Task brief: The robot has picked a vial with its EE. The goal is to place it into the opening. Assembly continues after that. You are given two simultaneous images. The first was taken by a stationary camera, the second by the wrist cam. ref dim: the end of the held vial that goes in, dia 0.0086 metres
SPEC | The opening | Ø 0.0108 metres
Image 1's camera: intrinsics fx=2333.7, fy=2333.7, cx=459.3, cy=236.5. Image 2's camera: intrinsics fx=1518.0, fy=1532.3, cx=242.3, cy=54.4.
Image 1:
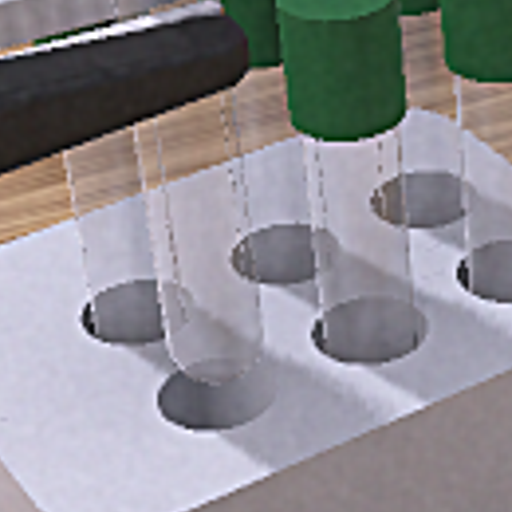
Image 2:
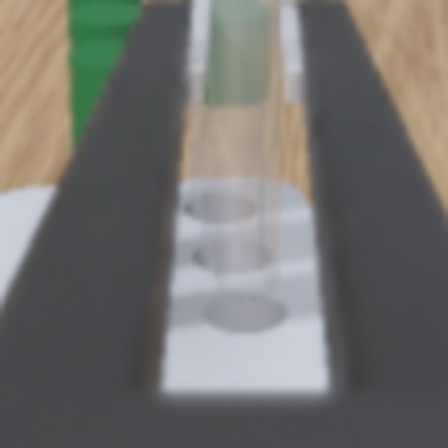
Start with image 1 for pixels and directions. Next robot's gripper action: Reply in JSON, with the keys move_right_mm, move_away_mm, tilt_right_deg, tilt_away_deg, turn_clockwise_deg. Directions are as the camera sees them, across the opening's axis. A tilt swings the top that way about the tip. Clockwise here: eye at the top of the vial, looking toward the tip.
{"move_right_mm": -0.6, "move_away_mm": -0.2, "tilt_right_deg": 0, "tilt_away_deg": 0, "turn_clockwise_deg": 0}
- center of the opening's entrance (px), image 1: (217, 393)
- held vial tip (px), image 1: (220, 373)
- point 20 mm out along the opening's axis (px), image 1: (190, 207)
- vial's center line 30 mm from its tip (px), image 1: (178, 81)
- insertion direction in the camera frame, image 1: [0.06, 0.83, 0.55]
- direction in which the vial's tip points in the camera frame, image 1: [0.06, 0.83, 0.55]
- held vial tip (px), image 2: (245, 296)
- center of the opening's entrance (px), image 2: (245, 313)
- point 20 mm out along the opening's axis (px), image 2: (245, 167)
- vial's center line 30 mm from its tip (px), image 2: (245, 71)
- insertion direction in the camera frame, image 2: [0.00, 0.95, 0.32]
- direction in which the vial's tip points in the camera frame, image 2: [0.00, 0.95, 0.32]
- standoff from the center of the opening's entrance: 2 mm
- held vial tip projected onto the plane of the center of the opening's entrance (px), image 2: (245, 311)
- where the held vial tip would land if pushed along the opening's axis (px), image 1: (223, 391)
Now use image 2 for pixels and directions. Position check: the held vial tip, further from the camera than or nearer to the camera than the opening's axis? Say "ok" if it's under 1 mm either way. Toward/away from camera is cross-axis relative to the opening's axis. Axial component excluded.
ok
